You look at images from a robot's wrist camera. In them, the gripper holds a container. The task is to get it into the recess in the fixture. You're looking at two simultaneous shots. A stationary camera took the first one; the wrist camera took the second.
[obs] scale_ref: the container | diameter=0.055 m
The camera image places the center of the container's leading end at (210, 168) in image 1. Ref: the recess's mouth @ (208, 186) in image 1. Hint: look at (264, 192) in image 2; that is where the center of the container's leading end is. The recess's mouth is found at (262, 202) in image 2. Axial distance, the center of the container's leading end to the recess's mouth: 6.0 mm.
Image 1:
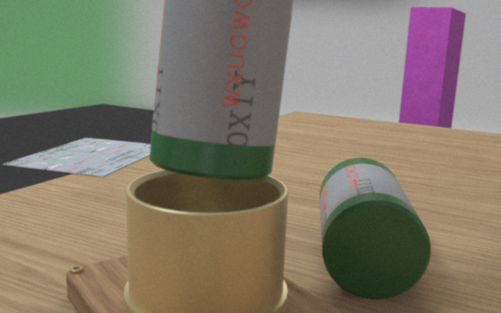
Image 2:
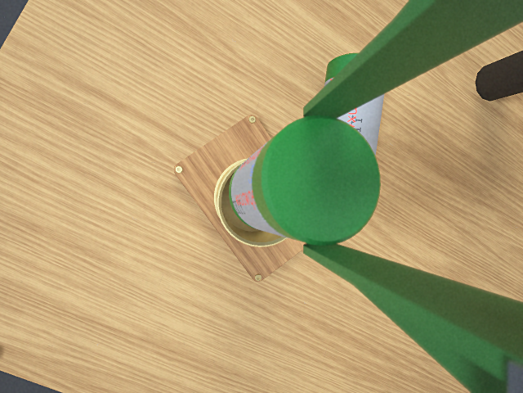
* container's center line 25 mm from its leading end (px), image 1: (216, 113)
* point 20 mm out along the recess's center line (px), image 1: (208, 141)
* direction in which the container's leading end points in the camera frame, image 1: [-0.12, 0.99, 0.12]
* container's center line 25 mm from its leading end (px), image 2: (274, 190)
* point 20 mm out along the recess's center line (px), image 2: (267, 204)
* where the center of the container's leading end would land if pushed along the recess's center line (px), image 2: (263, 192)
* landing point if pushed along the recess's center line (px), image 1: (210, 181)
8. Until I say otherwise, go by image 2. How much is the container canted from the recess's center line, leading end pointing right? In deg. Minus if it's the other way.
-5
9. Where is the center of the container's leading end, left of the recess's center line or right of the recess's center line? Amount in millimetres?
1 mm right
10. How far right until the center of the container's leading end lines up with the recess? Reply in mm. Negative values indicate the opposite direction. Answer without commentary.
-1
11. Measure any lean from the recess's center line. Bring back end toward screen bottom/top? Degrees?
Toward screen bottom, 6°
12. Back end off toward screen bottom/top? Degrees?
Toward screen top, 6°
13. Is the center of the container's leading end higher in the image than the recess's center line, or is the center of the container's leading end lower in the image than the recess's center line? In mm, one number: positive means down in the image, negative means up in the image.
-8
